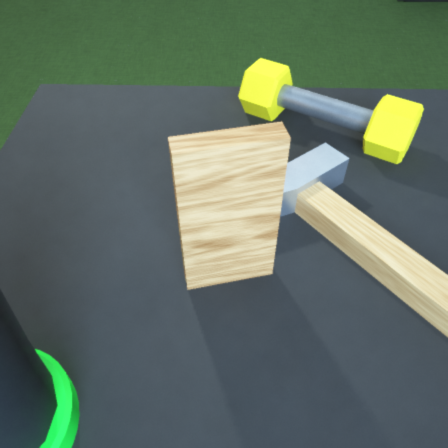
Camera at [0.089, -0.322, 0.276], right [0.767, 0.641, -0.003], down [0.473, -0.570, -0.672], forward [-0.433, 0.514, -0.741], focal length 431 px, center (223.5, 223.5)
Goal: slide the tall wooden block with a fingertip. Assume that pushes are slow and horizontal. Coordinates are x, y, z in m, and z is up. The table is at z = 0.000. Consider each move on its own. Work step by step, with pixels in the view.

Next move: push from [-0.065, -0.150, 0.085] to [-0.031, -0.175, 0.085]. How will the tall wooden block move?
Center of mass: [228, 216]
Path: [213, 162] to [228, 204]
The push is 0.085 m up, and the edge of the base is 0.008 m past the center of mass.
Tipping takes table friction over about 0.1, and most tables have more.
Answer: It starts to tip over.

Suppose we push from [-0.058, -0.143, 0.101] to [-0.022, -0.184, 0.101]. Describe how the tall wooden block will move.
Center of mass: [228, 216]
Path: [226, 143] to [230, 200]
The push is 0.101 m up, and the edge of the base is 0.009 m past the center of mass.
Tipping takes table friction over about 0.1, and most tables have more.
Answer: It starts to tip over.
